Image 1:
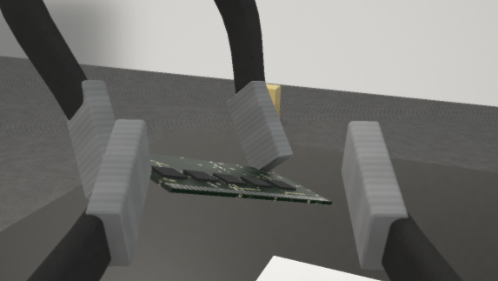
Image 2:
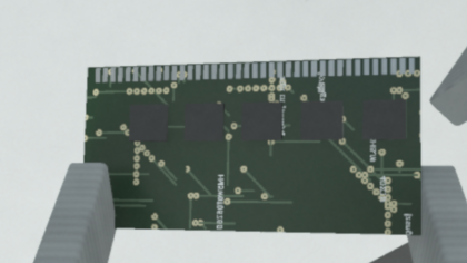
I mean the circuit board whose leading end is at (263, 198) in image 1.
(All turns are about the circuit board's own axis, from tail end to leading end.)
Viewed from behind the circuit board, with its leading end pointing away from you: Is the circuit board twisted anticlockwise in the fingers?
Yes
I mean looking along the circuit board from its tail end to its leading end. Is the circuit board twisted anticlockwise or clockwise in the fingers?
Anticlockwise
